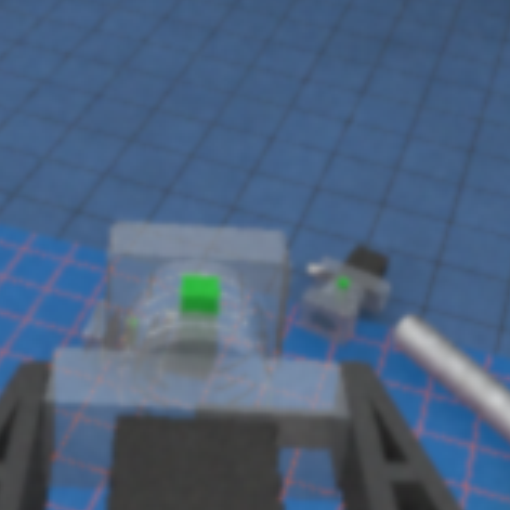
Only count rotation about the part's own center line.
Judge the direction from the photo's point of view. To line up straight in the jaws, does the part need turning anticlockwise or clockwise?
Anticlockwise
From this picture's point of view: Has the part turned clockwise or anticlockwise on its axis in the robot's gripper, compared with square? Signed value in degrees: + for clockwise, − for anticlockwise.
4
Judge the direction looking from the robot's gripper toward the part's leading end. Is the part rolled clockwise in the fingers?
Yes
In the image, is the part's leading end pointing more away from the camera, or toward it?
Away
